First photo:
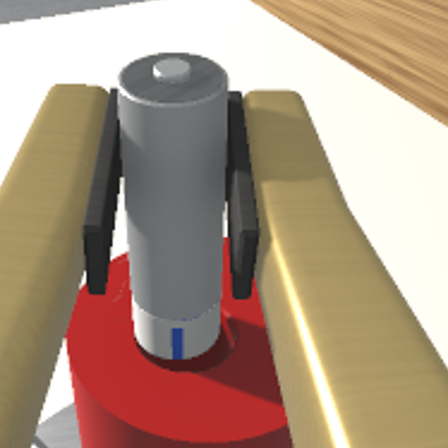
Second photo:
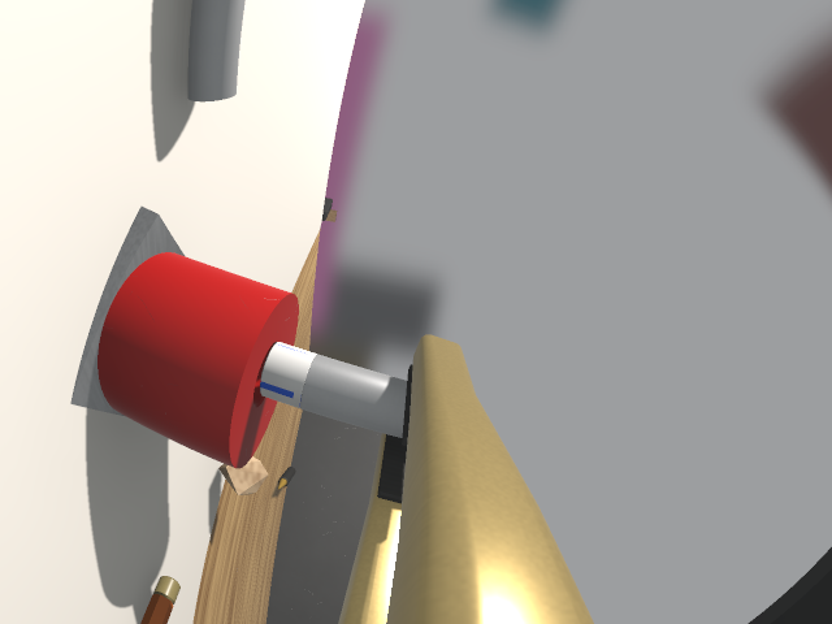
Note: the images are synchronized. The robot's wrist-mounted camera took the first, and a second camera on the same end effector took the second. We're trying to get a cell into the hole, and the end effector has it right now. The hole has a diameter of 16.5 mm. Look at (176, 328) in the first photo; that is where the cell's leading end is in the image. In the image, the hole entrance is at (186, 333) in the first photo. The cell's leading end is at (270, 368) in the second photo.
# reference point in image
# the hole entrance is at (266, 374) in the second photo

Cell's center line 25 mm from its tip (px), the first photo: (175, 222)
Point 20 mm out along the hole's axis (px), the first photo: (190, 250)
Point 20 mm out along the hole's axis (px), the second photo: (341, 400)
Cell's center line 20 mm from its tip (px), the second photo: (345, 392)
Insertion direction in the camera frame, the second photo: [-0.94, -0.31, -0.11]
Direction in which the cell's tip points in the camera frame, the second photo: [-0.95, -0.29, -0.09]
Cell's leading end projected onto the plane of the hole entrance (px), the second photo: (268, 368)
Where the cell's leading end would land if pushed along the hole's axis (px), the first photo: (176, 329)
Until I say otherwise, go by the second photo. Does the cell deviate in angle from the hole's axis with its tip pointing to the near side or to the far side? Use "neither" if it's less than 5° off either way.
neither
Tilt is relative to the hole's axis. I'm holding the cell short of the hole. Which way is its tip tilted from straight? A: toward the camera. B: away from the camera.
B
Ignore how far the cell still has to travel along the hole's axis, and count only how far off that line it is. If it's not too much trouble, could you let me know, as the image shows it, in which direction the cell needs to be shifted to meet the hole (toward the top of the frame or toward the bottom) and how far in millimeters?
Toward the bottom of the frame, 1.8 mm
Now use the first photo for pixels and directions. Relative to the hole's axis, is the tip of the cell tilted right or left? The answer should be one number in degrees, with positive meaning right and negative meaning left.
2
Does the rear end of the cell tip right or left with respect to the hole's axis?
Left
